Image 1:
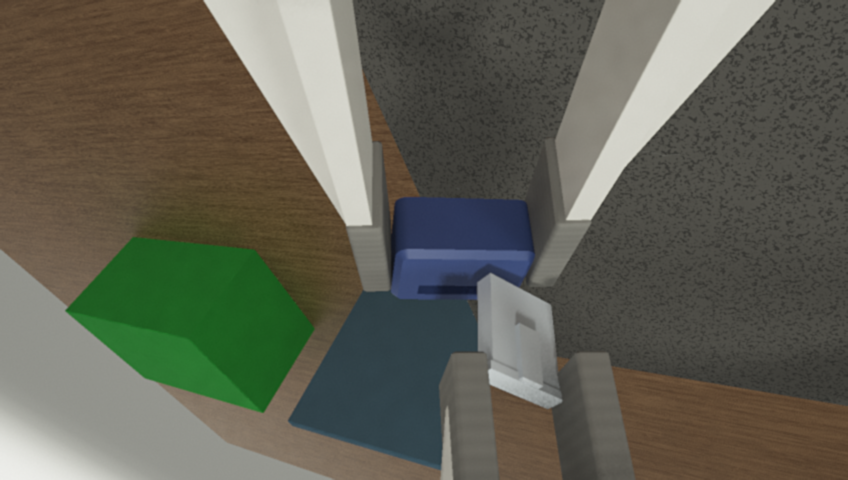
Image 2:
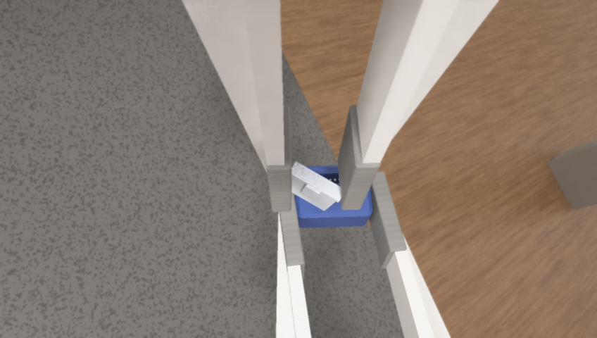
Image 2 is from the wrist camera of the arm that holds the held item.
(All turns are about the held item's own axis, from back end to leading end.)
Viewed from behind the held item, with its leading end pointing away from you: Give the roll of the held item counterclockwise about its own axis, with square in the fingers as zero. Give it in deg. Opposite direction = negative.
-31
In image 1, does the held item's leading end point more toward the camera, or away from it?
Away
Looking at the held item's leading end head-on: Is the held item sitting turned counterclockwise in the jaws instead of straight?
Yes
